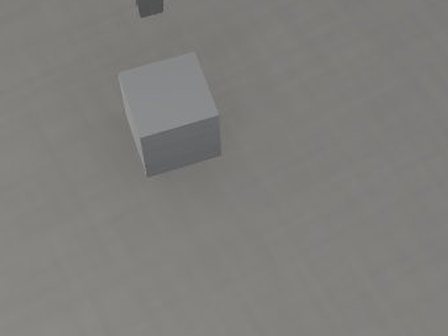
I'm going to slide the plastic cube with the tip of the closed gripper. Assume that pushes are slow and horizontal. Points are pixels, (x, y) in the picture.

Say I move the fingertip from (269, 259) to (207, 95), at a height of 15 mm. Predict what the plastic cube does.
It slides, and turns counterclockwise by about 35° (seen from above).
